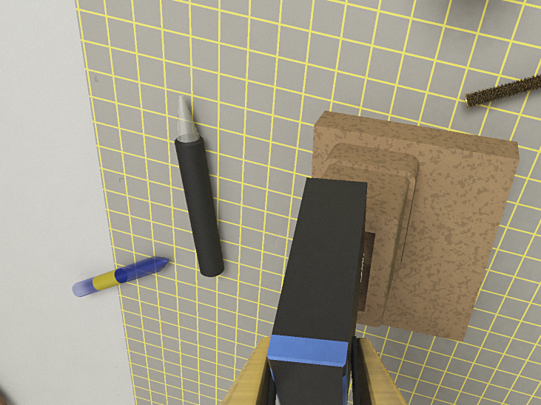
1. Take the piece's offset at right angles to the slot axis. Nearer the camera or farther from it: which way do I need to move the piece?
Farther from it.
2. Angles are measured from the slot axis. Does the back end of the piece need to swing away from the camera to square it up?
No
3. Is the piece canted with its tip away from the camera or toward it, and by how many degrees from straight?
Tip toward the camera, 14°
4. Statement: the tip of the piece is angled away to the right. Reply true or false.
false
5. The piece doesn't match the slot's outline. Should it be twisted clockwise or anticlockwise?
clockwise
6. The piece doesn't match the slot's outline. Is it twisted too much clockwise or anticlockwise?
anticlockwise
